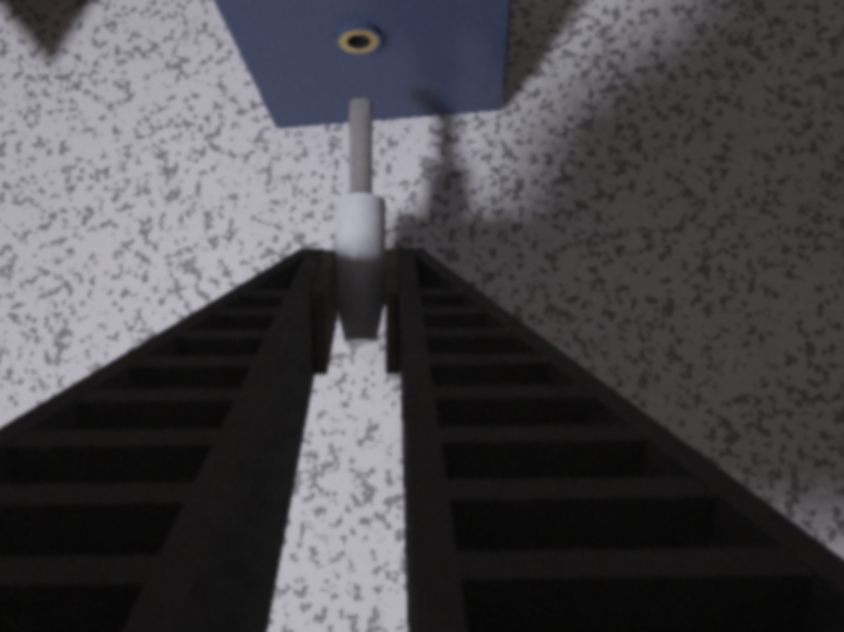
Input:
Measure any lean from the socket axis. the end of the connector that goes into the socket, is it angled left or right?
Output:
right
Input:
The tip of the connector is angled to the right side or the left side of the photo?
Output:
It is angled to the right side.
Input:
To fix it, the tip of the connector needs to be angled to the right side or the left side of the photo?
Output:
It needs to be angled to the left side.
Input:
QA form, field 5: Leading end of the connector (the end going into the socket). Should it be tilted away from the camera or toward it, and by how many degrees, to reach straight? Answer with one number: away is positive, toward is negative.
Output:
5°
